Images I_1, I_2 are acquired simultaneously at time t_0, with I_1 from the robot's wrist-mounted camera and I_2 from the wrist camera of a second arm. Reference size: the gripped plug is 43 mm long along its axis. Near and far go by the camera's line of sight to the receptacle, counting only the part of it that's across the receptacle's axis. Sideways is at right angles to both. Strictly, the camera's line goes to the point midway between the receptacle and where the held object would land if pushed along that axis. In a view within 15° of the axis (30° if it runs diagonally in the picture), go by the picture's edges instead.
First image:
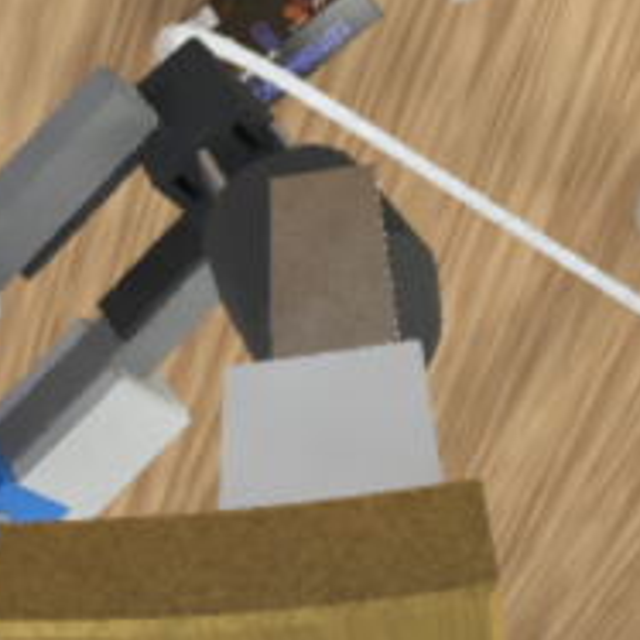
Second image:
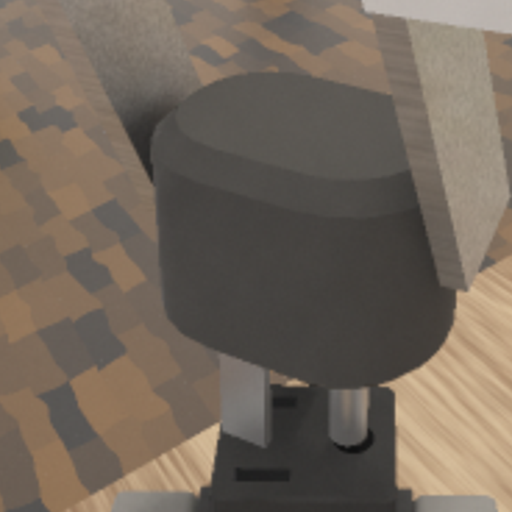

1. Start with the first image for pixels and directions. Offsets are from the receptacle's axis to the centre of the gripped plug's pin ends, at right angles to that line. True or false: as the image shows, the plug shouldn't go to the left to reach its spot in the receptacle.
False
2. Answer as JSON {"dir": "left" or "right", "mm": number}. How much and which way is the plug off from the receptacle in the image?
{"dir": "right", "mm": 2.1}
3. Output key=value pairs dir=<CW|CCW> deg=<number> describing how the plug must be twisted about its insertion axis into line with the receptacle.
dir=CCW deg=26
